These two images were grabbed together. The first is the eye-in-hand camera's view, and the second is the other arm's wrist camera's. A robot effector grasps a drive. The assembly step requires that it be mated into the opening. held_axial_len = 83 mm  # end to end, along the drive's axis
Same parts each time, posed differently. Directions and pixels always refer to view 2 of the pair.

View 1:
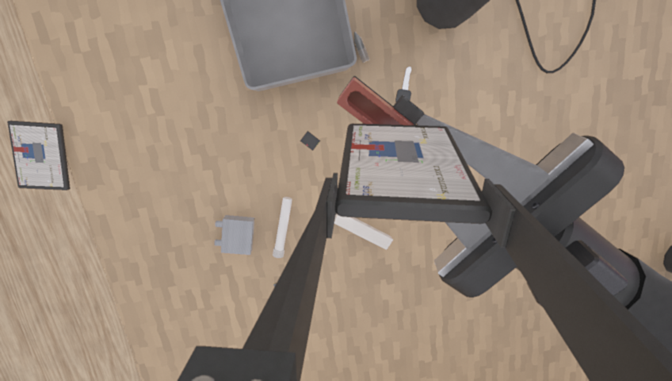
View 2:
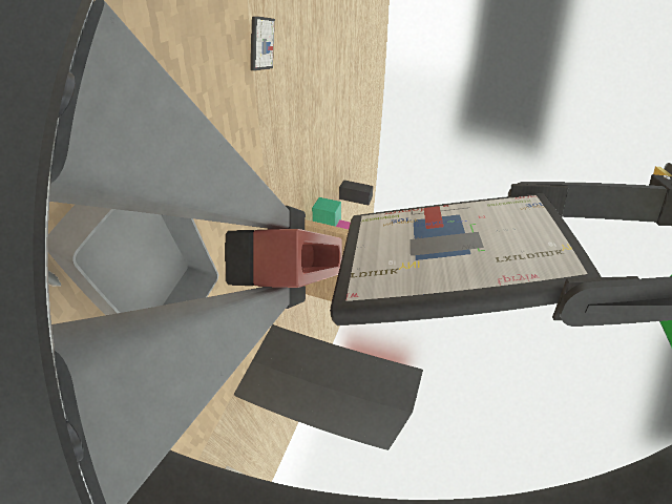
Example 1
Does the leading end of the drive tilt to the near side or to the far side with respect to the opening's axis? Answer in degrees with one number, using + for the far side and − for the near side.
4

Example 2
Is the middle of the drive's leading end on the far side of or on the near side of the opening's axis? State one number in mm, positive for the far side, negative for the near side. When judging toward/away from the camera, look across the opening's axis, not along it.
-4

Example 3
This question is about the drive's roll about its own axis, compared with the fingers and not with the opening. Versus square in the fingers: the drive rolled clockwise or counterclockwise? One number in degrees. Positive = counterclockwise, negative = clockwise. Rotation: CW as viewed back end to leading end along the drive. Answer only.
0

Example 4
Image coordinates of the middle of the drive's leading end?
[344, 262]

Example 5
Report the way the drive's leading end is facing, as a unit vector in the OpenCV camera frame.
[-0.96, 0.11, 0.27]

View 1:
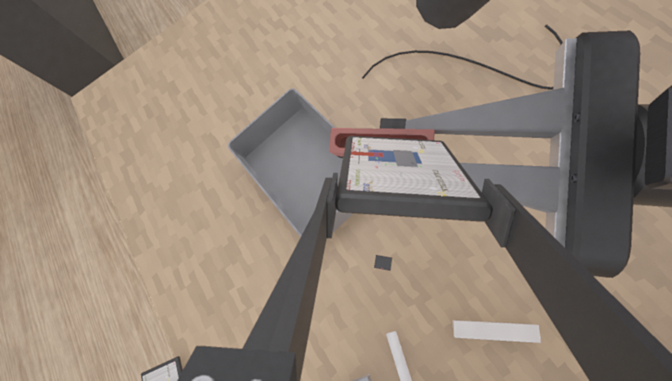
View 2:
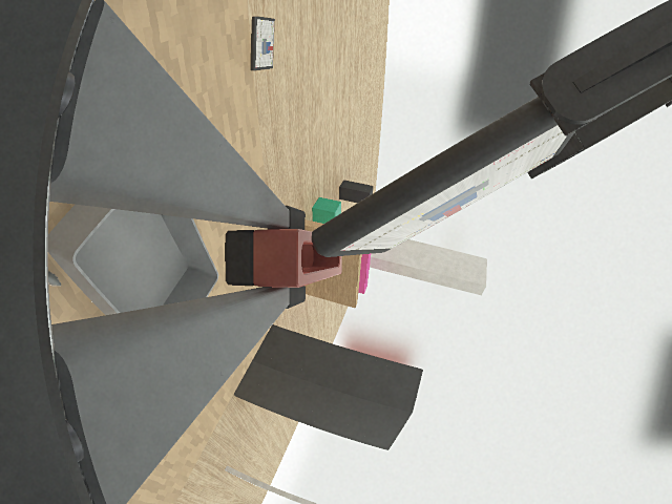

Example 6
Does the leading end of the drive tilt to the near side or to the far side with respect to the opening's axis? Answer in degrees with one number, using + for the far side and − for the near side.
14

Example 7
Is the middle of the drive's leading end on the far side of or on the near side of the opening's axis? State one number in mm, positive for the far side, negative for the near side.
-12

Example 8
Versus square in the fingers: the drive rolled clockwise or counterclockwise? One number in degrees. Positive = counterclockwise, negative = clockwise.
-1

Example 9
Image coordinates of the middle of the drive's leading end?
[353, 245]

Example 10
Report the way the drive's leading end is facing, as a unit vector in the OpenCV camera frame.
[-0.80, 0.46, 0.38]

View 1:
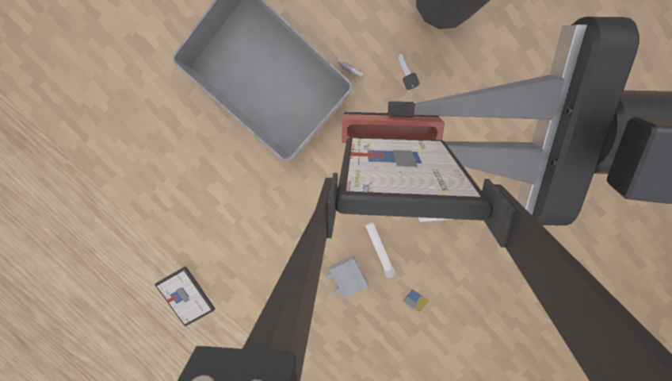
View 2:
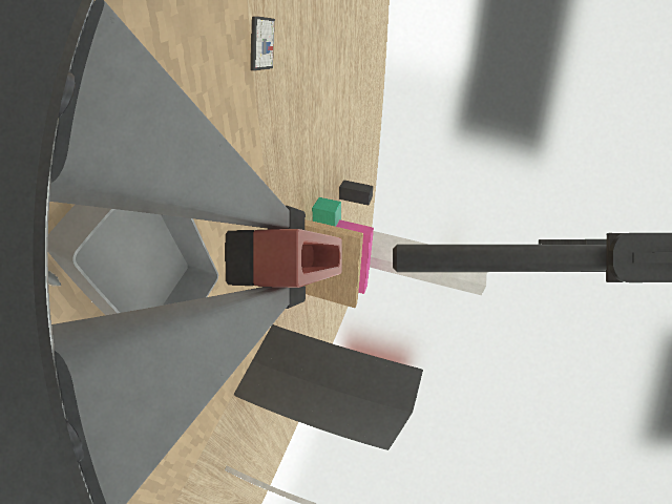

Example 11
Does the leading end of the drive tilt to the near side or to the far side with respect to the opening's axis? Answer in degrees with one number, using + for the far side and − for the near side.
0

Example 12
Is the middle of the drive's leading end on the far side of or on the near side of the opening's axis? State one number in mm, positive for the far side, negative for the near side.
0

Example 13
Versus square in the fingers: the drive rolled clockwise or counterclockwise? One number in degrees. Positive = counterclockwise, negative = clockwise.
0

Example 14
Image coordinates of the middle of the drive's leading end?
[395, 256]

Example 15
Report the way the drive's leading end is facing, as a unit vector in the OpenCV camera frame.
[-0.98, 0.00, 0.20]

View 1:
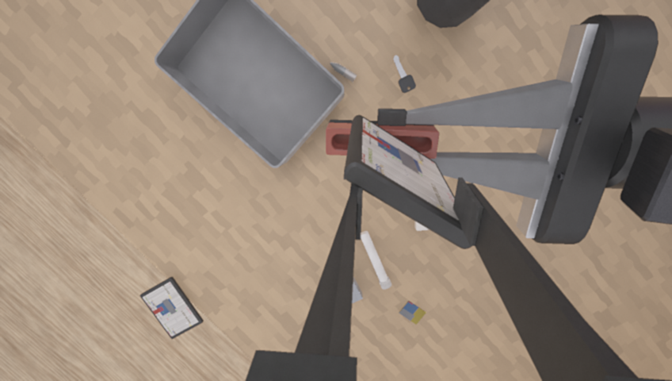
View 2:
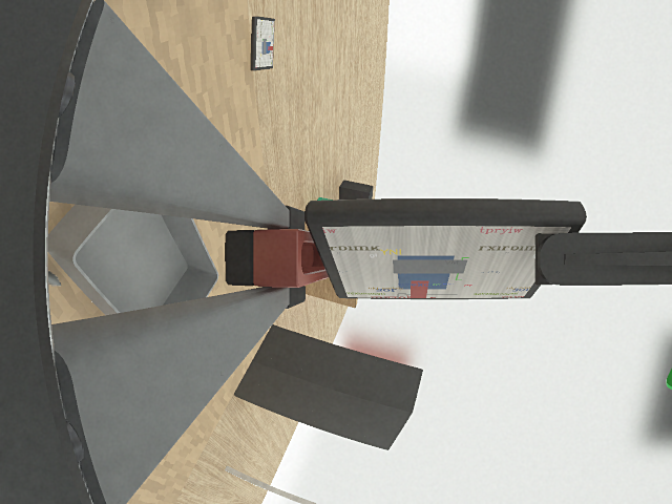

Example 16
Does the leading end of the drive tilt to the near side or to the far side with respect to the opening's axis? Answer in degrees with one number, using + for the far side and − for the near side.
0

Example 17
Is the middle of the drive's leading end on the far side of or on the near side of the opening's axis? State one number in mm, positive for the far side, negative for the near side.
-8

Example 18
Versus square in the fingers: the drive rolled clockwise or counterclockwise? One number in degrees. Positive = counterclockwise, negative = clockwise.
-31

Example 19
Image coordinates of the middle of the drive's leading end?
[324, 258]

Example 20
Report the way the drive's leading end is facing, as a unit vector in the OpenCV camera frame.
[-0.98, 0.00, 0.20]

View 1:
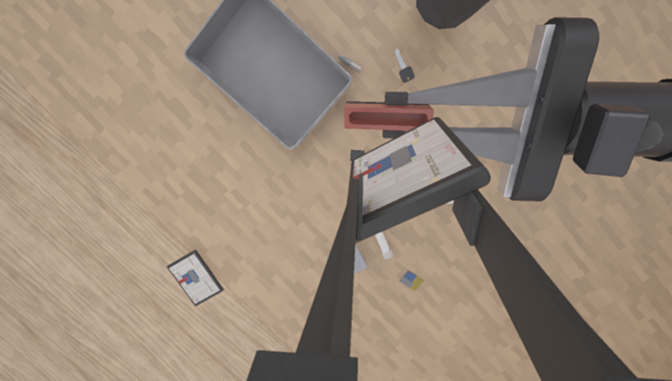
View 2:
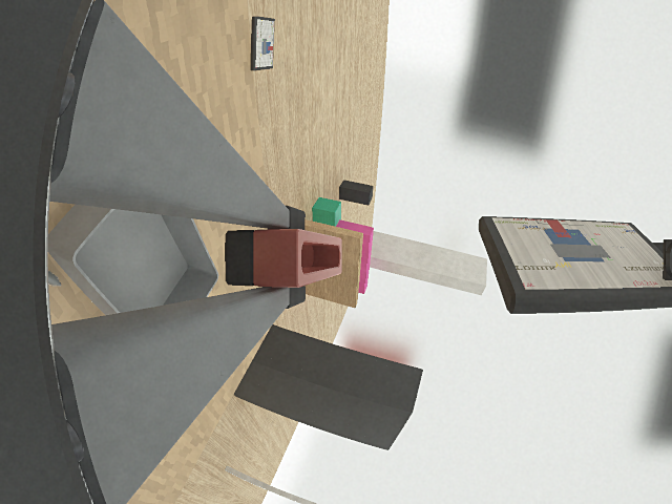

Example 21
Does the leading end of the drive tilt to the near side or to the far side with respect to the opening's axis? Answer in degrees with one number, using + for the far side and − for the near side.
0

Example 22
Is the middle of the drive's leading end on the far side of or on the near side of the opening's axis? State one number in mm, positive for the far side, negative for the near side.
0

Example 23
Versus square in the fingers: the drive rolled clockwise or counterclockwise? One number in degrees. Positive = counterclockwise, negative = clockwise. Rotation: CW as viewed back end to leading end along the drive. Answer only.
31

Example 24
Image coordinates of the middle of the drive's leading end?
[492, 256]

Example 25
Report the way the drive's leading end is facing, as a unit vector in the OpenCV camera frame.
[-0.98, -0.02, 0.19]

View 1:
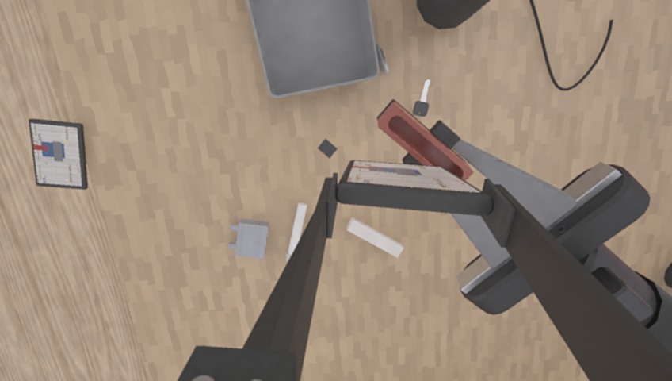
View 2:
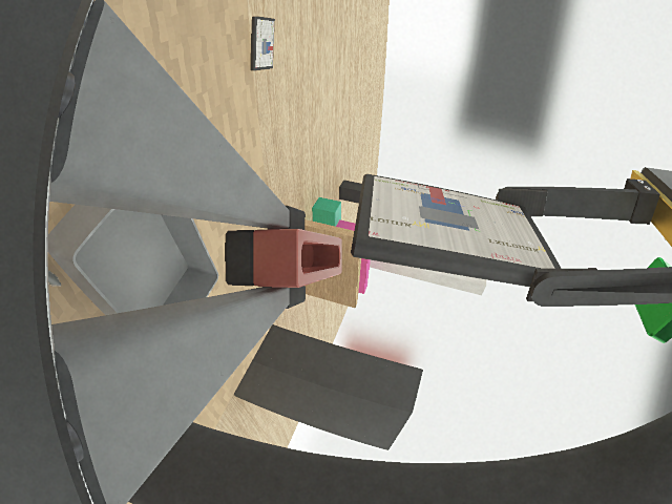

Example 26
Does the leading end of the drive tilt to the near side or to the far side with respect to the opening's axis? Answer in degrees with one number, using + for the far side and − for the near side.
-9

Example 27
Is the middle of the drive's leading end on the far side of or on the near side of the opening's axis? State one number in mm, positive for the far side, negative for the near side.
11

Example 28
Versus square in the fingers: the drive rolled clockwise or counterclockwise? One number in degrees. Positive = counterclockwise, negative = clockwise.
-2

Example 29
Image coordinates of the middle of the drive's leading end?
[358, 208]

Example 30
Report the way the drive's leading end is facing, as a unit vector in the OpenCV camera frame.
[-0.98, -0.17, 0.04]
